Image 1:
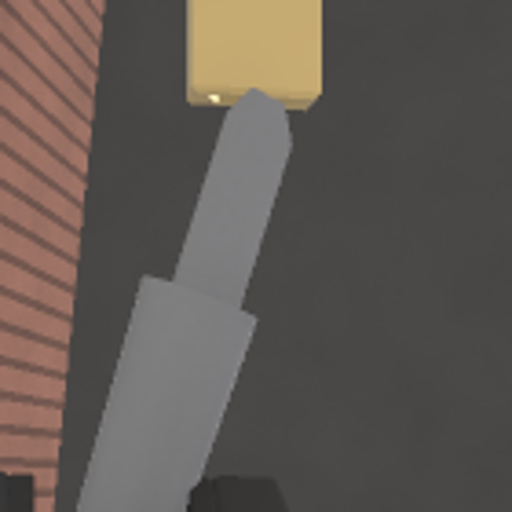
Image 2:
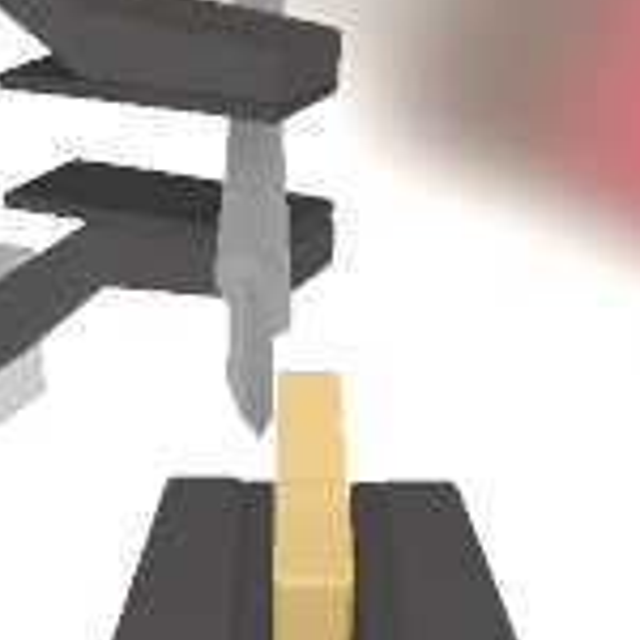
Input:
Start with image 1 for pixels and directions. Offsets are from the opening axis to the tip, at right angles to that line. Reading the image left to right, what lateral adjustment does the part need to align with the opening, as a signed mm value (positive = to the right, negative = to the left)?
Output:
-0.9 mm
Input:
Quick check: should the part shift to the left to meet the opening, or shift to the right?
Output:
It should shift to the left.
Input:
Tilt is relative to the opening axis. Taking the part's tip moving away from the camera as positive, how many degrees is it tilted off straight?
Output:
3°
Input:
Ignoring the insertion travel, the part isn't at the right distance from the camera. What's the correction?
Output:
Move it farther from the camera.
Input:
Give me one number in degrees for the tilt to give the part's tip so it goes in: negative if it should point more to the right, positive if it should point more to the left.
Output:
+16°
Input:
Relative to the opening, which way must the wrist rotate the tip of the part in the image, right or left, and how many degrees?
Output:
Left, 16 degrees
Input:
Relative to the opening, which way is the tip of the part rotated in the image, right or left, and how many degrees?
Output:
Right, 16 degrees
